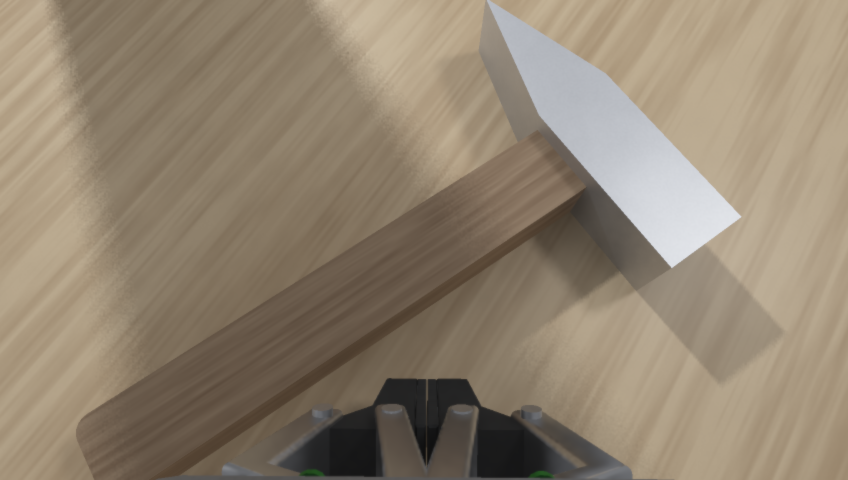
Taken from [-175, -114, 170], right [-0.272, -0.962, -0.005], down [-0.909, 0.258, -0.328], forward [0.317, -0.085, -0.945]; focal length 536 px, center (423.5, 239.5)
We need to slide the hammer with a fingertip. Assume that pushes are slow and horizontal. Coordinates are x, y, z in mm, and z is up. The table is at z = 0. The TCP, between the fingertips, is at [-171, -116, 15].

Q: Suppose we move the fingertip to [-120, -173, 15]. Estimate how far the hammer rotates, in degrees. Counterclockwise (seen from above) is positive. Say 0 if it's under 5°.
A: -16

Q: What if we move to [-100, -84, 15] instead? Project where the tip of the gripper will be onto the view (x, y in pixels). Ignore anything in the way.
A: [267, 210]

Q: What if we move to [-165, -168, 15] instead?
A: [596, 336]

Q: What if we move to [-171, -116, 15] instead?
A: [426, 407]

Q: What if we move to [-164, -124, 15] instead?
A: [449, 374]

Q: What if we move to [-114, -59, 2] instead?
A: [209, 284]
